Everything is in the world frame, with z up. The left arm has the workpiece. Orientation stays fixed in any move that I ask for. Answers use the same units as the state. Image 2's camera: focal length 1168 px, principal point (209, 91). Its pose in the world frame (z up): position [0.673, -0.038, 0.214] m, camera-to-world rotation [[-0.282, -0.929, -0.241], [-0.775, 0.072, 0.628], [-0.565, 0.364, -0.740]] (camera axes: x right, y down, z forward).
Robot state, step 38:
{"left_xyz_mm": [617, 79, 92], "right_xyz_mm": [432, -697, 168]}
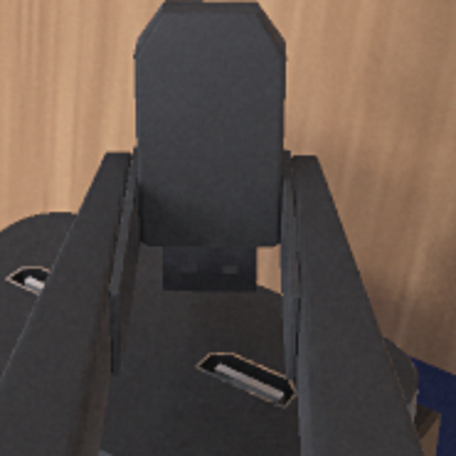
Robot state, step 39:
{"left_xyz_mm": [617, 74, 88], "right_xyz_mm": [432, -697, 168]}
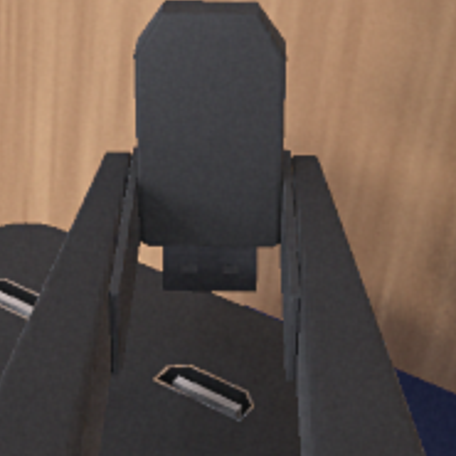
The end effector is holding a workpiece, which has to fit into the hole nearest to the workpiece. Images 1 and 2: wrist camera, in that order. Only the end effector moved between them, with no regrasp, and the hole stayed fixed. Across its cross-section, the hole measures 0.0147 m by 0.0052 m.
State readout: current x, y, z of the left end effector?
[617, 74, 88]

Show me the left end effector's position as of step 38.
[617, 79, 92]

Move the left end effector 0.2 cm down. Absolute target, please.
[617, 74, 86]
